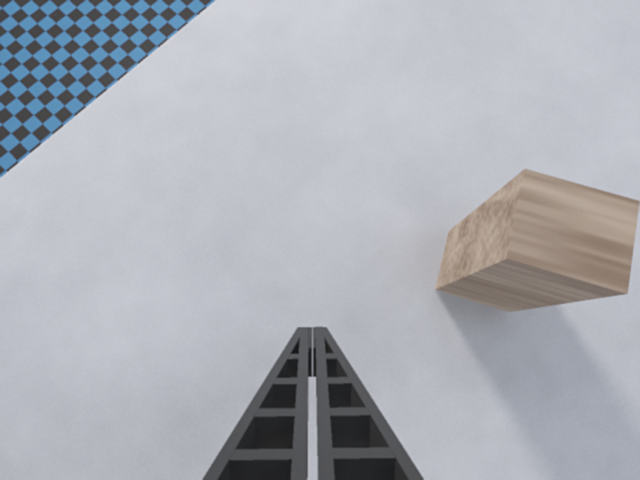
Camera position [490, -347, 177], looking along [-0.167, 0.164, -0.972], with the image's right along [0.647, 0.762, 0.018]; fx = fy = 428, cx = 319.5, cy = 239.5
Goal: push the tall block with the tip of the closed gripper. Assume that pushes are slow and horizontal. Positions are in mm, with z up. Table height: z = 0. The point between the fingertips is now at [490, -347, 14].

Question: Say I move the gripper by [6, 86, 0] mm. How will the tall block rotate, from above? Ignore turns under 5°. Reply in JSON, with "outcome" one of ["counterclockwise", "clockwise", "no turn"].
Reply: {"outcome": "clockwise"}
